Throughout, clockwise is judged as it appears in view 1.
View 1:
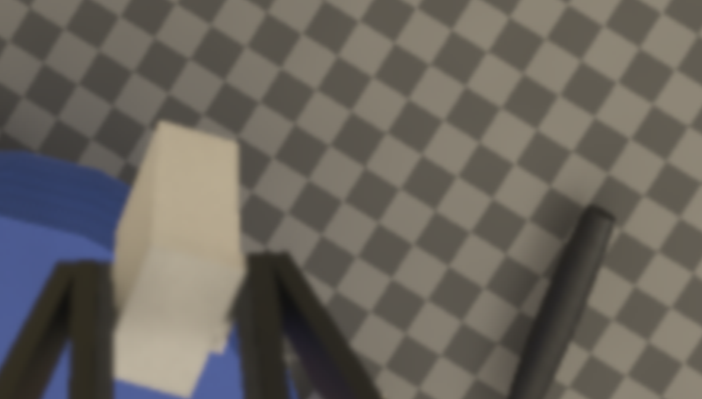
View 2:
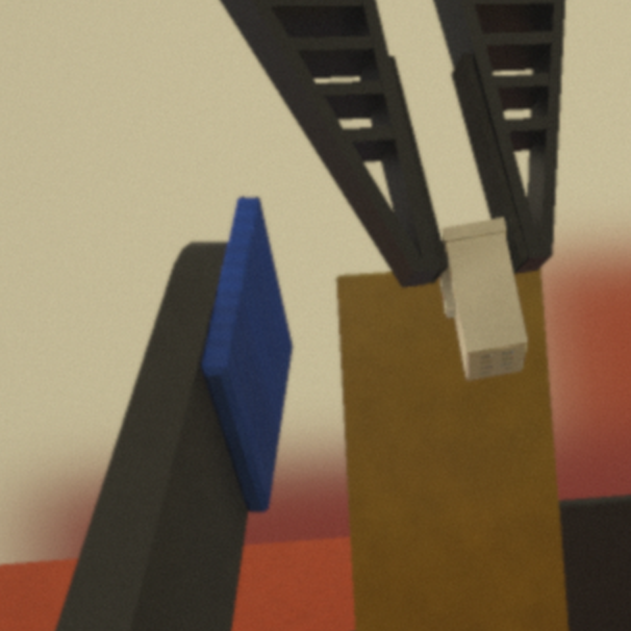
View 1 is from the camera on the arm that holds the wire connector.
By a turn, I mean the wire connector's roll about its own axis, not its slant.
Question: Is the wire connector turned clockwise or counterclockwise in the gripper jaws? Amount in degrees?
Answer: 20 degrees clockwise
